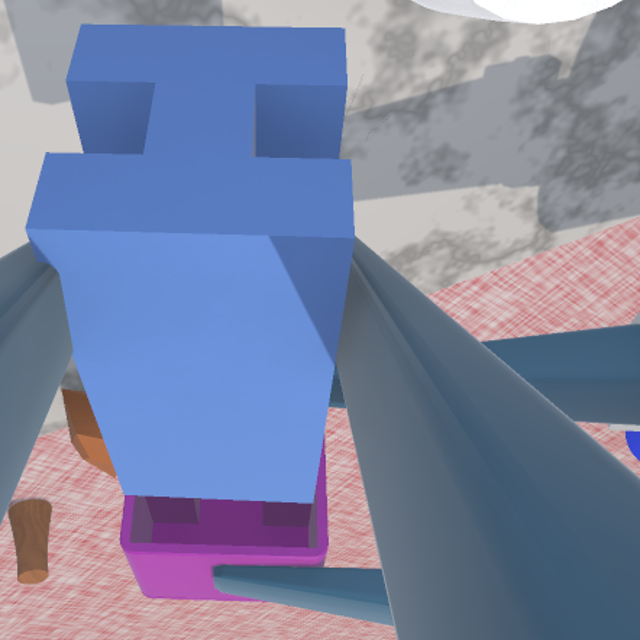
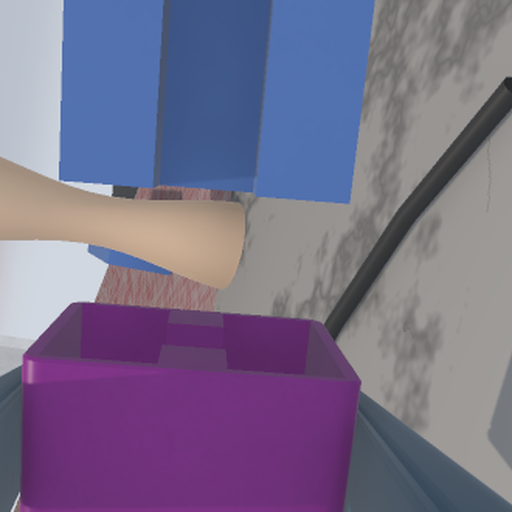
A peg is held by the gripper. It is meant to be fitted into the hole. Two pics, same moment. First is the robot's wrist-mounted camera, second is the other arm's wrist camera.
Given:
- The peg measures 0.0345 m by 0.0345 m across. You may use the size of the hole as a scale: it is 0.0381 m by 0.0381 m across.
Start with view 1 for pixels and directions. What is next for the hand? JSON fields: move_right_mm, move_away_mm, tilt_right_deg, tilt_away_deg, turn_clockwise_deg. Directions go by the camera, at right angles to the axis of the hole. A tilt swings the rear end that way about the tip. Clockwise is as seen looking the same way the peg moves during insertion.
{"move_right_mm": 0.0, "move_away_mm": -0.1, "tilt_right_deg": 0, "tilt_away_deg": 0, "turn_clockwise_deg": -1}
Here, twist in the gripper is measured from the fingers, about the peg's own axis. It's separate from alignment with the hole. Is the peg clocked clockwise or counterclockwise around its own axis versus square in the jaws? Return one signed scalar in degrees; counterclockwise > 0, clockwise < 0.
0.3
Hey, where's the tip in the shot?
(223, 412)
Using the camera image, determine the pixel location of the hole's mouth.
(227, 455)
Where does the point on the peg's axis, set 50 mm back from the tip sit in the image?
(212, 259)
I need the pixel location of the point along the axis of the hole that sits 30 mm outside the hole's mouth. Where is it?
(222, 390)
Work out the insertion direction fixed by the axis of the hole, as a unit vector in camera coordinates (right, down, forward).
[0.02, 0.61, 0.80]
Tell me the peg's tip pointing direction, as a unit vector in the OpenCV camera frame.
[0.02, 0.61, 0.80]
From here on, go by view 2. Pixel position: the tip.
(207, 187)
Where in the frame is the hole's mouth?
(194, 335)
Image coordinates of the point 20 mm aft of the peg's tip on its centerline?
(219, 29)
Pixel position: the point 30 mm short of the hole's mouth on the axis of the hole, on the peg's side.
(211, 116)
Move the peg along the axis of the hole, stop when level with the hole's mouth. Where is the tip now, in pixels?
(195, 335)
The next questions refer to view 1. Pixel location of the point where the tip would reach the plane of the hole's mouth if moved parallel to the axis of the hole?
(227, 454)
